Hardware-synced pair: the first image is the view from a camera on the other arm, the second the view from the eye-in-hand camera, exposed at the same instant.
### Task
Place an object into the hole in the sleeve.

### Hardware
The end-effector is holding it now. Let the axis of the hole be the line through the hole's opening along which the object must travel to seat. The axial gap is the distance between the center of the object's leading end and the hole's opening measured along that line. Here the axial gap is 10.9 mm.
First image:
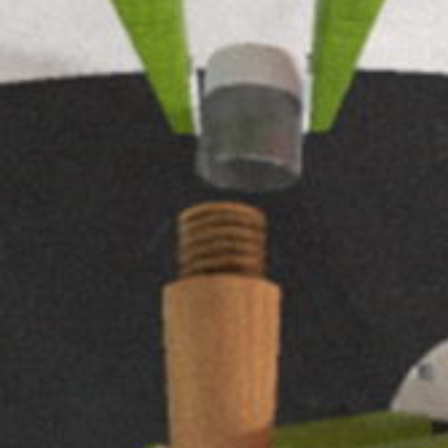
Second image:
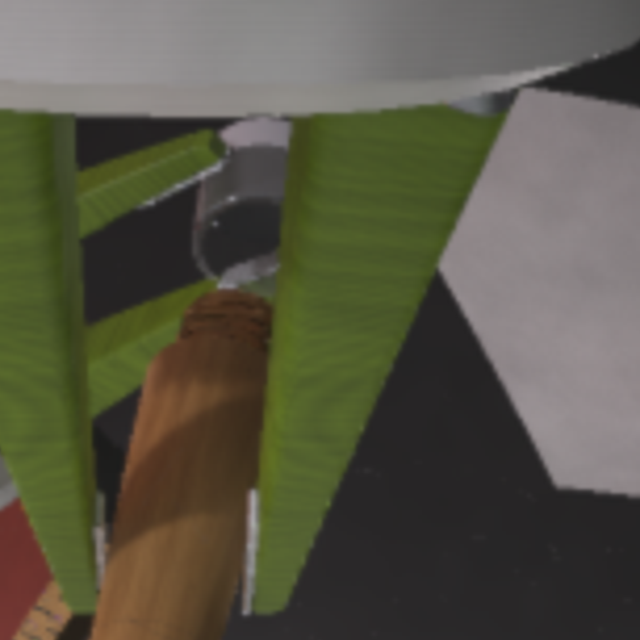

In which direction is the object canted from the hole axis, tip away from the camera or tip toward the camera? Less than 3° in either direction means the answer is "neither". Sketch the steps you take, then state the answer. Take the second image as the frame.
Tip at (235, 327)
50 mm back along its center line: (166, 592)
If it were straight, that would be at (213, 594)
The difference has a component of 3.4 px away from the camera
At about 4.87 px/mm, that's 3.4 / 4.87 = 0.7 mm
Its rear end leans asin(0.7 / 50) = 1° that way, so its tip points toward the camera
So: neither

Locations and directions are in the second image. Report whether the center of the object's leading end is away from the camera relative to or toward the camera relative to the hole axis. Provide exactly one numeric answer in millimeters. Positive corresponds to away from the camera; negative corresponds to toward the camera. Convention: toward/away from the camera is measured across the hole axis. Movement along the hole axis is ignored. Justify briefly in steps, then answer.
The second image: tip at (235, 327), hole at (259, 247)
The first image: tip at (221, 218), hole at (247, 175)
Let g be the gap along the axis, d the offset away from the second image's camera, and s the offset to the right in the second image
s ≈ -2.5 mm
In the second image it looks 12.2 mm out along the axis: 0.58 g + 0.81 d + 0.01 s = 12.2
In the first image it looks 8.1 mm out along the axis: 0.94 g - 0.21 d + 0.26 s = 8.1
Solving: g = 10.9 mm, d = 7.3 mm
So: 7.3
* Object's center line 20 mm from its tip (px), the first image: (221, 325)
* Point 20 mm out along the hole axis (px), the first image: (241, 275)
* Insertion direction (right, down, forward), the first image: [0.05, -1.00, 0.06]
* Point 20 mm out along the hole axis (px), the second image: (253, 330)
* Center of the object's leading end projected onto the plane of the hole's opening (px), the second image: (239, 283)
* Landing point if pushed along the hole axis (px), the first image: (225, 162)
